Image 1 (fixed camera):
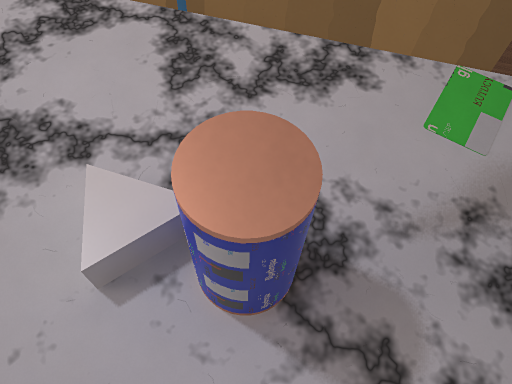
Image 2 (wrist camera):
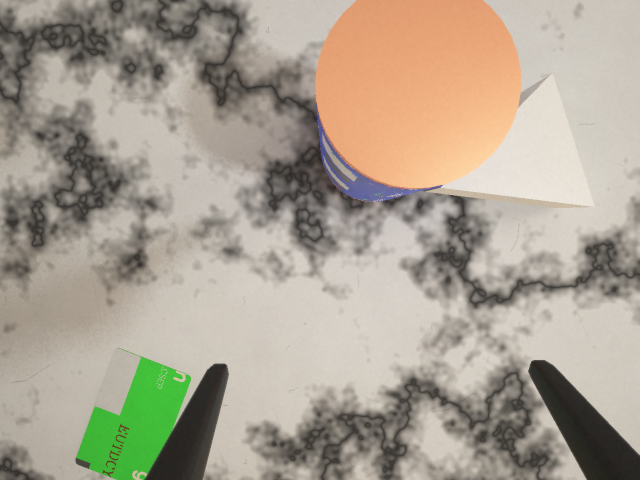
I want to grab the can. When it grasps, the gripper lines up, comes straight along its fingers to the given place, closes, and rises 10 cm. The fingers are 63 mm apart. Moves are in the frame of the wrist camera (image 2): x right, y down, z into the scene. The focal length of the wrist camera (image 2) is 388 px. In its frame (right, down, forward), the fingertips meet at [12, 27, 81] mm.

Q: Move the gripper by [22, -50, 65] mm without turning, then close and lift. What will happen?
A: It slips out as the fingers close.

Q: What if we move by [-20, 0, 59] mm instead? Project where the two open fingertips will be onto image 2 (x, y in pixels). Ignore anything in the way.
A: [211, 315] and [385, 313]

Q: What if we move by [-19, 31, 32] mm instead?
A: [188, 437] and [403, 435]

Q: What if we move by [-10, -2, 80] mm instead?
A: [249, 301] and [400, 299]

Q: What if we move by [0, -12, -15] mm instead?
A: [207, 328] and [577, 323]

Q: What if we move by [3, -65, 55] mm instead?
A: [273, 132] and [452, 128]

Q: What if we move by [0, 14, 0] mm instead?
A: [228, 434] and [529, 432]

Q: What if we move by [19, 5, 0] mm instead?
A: [315, 393] and [618, 390]

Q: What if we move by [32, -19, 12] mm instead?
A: [373, 275] and [639, 271]
